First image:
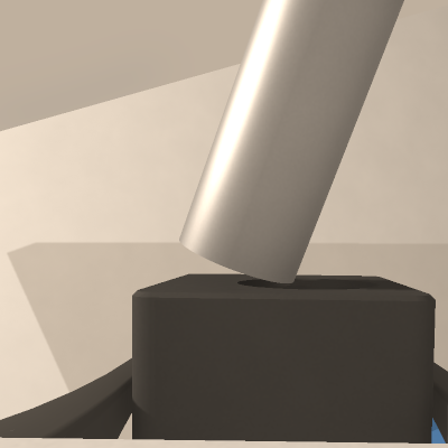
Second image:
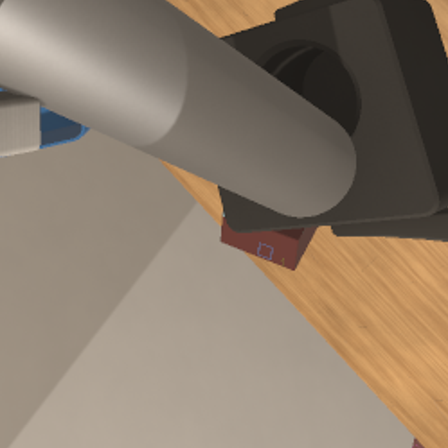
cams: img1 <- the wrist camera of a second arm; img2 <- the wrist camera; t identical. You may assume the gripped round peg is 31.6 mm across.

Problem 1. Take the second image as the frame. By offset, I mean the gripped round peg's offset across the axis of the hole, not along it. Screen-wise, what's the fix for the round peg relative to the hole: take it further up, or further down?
Take it further up on the screen.
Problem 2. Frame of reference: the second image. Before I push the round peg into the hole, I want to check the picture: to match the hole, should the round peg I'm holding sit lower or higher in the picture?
higher
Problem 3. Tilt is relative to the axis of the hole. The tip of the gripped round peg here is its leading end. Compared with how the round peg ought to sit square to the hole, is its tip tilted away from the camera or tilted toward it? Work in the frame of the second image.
Away from the camera
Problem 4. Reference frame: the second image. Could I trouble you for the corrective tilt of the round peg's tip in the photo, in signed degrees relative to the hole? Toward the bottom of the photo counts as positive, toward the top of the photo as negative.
-20.1°
